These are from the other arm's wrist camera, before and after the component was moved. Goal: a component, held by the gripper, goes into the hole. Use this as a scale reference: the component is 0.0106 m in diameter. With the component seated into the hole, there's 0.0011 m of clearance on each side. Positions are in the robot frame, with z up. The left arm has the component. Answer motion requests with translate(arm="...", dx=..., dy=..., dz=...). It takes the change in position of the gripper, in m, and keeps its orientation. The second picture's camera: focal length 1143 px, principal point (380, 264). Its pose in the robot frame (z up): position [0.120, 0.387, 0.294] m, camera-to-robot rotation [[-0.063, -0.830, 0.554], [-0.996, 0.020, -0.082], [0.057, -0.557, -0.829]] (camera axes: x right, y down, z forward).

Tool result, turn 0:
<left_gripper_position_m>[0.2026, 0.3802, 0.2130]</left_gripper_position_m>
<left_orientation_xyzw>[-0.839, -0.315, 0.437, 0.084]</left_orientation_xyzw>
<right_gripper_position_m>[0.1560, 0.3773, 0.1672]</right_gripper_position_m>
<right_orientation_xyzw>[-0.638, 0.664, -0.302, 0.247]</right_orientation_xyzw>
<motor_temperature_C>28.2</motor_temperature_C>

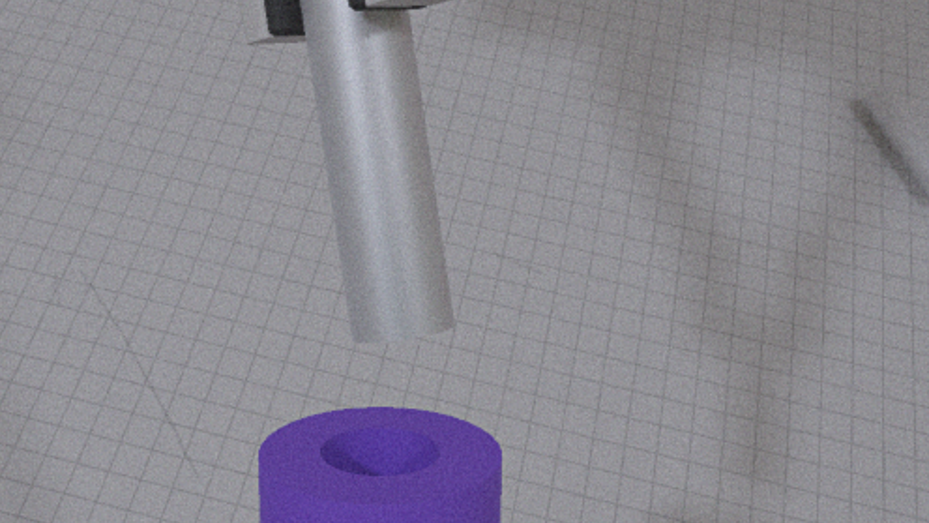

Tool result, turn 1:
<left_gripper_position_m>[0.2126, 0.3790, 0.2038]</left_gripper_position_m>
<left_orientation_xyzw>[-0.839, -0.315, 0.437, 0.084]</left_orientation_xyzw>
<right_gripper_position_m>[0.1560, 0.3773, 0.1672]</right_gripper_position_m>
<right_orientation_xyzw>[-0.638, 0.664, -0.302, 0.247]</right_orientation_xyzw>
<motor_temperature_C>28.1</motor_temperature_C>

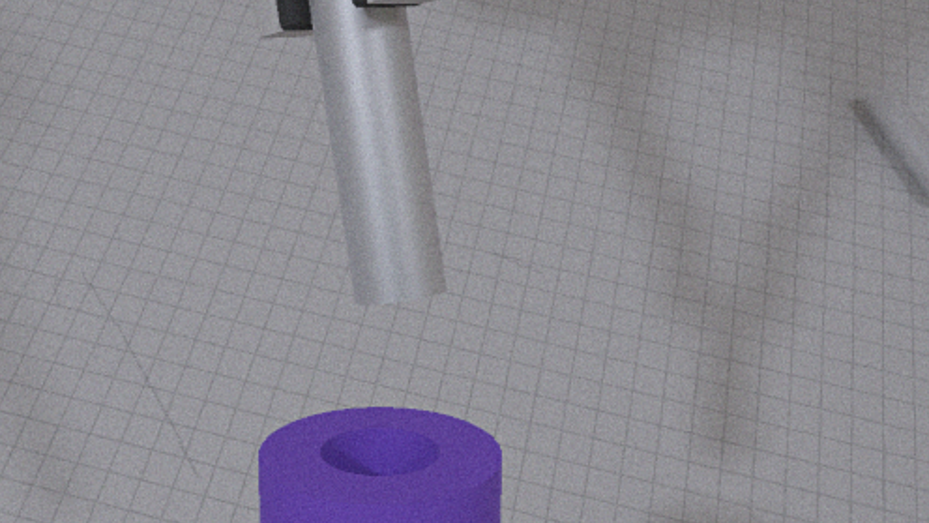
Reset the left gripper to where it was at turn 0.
translate(arm="left", dx=-0.0100, dy=0.0012, dz=0.0092)
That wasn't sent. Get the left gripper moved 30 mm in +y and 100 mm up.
translate(arm="left", dx=0.0000, dy=0.0300, dz=0.1000)
